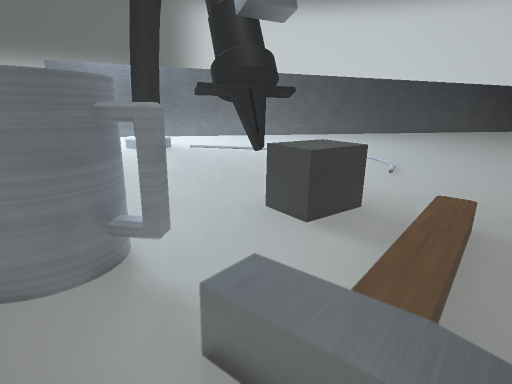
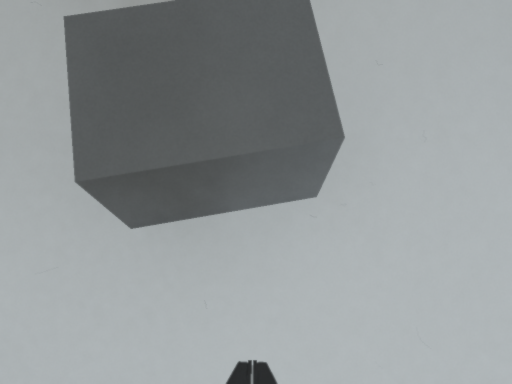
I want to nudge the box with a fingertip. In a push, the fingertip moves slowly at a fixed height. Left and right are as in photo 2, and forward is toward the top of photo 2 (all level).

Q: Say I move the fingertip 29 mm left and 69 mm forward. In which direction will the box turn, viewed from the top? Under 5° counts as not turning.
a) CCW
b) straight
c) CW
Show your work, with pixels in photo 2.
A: The push goes from [252, 379] to [152, 124].
In photo 2, it goes mostly up.
The center of mass is at [208, 119]. Projected to the push's height, it's at [203, 99].
The push's line passes left of the center of mass.
Pushing up, left of the center of mass, turns it clockwise.
Answer: c

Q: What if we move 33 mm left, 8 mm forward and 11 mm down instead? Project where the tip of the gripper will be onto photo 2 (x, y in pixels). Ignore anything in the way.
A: [131, 344]

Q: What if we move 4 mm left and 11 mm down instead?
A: [236, 375]

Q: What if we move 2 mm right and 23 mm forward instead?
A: [258, 285]

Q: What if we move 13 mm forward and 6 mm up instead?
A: [252, 326]

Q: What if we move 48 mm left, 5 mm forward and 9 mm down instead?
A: [73, 356]

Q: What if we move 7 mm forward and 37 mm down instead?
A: [252, 344]
